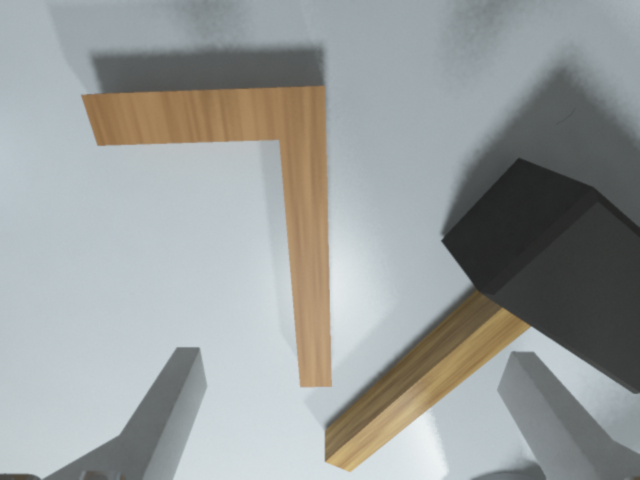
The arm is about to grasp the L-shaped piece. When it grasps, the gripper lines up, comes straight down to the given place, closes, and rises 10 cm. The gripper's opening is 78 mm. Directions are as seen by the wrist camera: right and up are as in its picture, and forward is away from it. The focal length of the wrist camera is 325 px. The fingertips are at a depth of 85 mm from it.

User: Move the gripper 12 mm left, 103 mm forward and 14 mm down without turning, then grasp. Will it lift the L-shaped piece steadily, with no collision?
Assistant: Yes

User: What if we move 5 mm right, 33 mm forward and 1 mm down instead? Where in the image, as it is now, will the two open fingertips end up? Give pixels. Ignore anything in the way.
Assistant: (251, 335) and (467, 338)

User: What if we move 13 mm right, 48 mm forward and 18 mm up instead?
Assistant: (278, 276) and (469, 279)

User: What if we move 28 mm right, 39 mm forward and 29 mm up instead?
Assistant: (313, 250) and (518, 253)

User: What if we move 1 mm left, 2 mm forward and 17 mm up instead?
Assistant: (204, 300) and (497, 304)

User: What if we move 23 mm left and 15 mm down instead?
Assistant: (116, 426) and (416, 430)
